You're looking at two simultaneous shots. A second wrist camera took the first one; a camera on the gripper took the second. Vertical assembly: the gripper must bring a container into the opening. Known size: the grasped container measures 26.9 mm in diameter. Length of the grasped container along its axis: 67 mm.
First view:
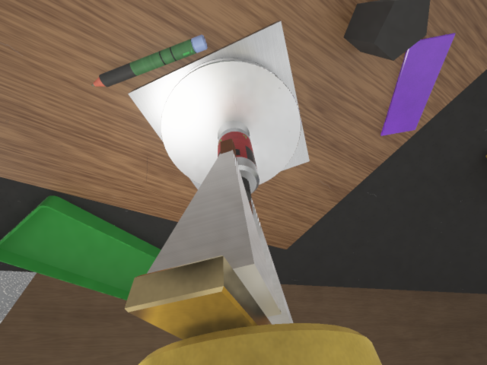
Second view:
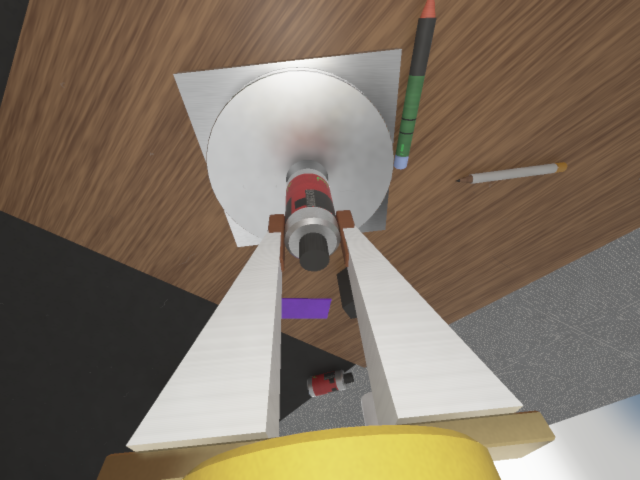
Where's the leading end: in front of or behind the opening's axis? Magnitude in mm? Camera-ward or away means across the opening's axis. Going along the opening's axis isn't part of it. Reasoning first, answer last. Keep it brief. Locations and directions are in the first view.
The first view: leading end at (234, 142), opening at (233, 136)
The second view: leading end at (307, 187), opening at (307, 180)
Let g be the gap along the axis, d the offset away from the first view's camera, and s the offset to the right in the first view
s ≈ 0.0 mm
In the first view it looks 4.8 mm out along the axis: 0.45 g + 0.89 d = 4.8
In the second view it looks 4.4 mm out along the axis: 0.45 g - 0.25 d + 0.86 s = 4.4
Solving: g = 10.0 mm, d = 0.4 mm
Final answer: Behind, 0.4 mm
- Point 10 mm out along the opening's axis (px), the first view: (234, 141)
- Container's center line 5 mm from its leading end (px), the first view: (234, 145)
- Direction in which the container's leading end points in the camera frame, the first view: [-0.08, -0.63, 0.77]
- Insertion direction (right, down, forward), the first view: [-0.08, -0.63, 0.77]
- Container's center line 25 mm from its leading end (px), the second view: (309, 208)
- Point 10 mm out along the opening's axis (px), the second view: (308, 187)
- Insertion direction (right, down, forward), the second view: [-0.08, -0.63, 0.77]
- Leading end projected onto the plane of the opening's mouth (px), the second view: (306, 180)
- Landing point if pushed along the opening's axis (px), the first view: (233, 136)

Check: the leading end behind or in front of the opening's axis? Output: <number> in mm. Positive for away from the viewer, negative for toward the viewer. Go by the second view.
-0.1
